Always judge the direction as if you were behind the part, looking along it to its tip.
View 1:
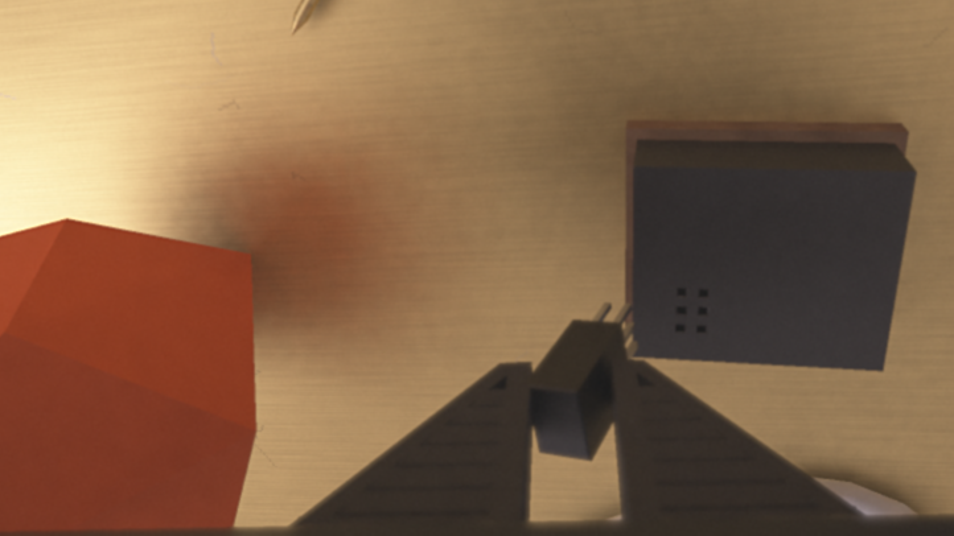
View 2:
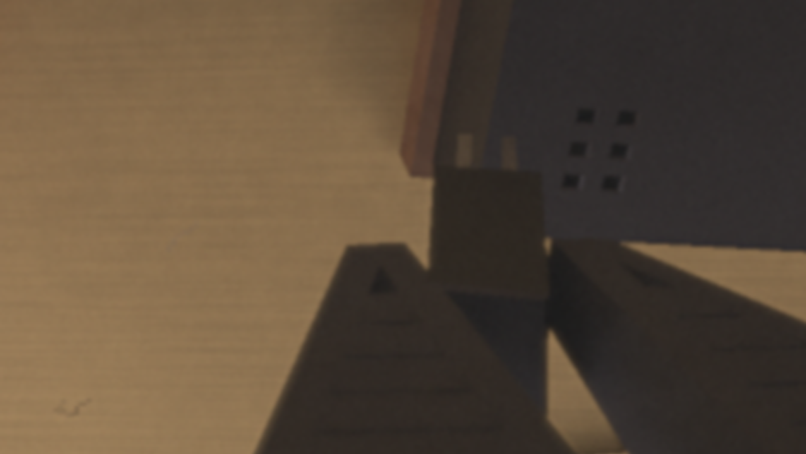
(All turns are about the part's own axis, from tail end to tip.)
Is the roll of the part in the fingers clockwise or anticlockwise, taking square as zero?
Anticlockwise
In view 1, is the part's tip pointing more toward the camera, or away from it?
Away
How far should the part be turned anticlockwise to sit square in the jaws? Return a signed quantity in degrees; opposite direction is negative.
-9
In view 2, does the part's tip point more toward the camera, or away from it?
Away
